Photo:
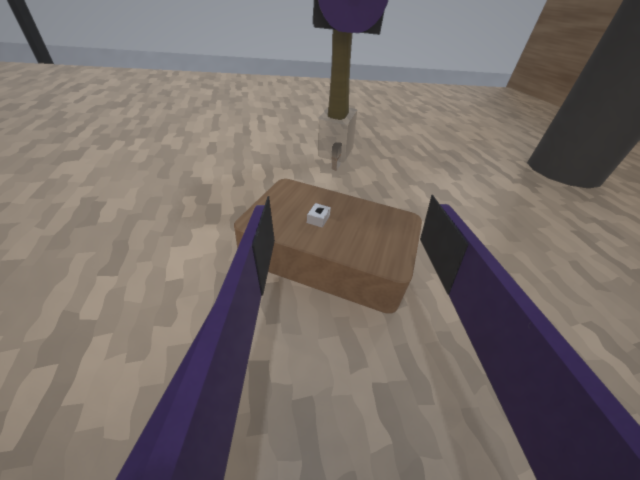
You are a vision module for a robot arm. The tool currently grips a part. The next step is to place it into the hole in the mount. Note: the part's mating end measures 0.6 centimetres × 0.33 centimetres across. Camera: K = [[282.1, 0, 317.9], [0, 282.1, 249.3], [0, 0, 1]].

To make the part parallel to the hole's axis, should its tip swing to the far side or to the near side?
near side

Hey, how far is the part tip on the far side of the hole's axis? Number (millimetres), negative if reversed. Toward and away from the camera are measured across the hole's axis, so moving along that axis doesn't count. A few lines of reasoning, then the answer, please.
Tip at (335, 167), hole at (319, 210)
Gap along the axis ≈ 27.2 mm
Pushed straight in, it lands at (329, 212)
Its miss has a component of 1.3 px to the near side
Scale that way ≈ 1.03 px/mm
Offset = 1.3 / 1.03 = 1.3 mm
Final answer: -1.3
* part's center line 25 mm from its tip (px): (338, 116)
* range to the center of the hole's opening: 15.9 cm
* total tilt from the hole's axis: 10°
